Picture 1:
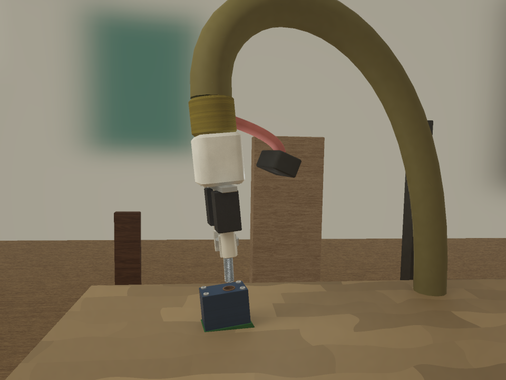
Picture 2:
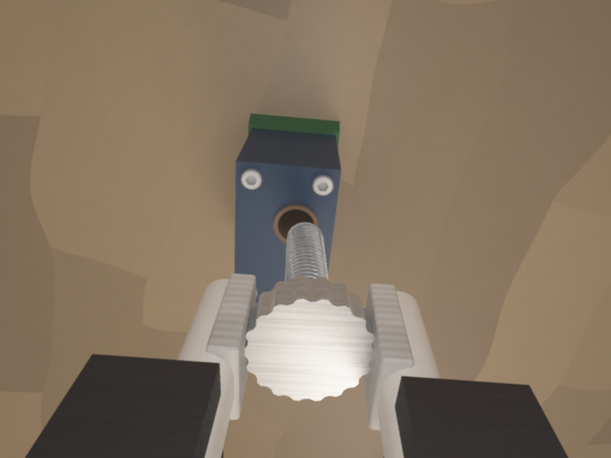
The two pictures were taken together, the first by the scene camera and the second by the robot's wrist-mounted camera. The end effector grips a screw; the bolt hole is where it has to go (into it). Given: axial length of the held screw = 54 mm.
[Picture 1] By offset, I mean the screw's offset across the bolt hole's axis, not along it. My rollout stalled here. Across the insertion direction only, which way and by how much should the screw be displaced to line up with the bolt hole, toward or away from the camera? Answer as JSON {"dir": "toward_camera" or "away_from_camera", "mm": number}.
{"dir": "away_from_camera", "mm": 3.0}
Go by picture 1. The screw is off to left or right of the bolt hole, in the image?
Right
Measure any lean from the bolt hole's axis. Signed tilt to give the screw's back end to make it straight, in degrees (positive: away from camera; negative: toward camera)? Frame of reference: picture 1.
+2°
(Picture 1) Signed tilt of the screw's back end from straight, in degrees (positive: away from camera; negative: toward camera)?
-2°
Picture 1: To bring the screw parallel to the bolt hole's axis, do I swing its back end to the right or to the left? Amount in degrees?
Left, 1°
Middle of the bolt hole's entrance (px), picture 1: [228, 287]
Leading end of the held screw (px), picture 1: [229, 281]
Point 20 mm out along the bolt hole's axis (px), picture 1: [227, 272]
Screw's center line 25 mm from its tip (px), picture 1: [228, 261]
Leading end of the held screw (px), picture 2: [304, 237]
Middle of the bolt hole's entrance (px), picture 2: [295, 226]
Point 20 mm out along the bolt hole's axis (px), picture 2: [293, 255]
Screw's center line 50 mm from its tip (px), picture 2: [309, 340]
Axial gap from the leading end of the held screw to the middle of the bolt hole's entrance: 9.6 mm
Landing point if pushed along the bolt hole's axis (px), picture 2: [305, 224]
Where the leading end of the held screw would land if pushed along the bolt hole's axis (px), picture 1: [230, 288]
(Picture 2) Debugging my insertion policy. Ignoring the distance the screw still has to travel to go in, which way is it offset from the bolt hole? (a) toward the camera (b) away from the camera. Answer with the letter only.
a
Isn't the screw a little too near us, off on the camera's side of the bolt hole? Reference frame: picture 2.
Yes
